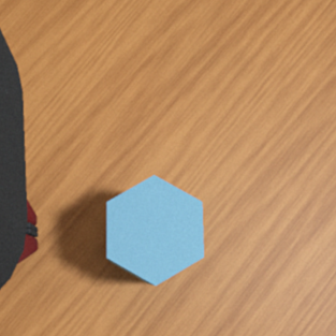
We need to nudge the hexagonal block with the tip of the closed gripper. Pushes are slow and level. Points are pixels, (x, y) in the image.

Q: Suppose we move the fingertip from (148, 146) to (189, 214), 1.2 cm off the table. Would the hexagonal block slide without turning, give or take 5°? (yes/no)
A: no

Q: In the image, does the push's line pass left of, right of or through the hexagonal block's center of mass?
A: Right of it

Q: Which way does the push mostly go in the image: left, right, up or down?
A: down
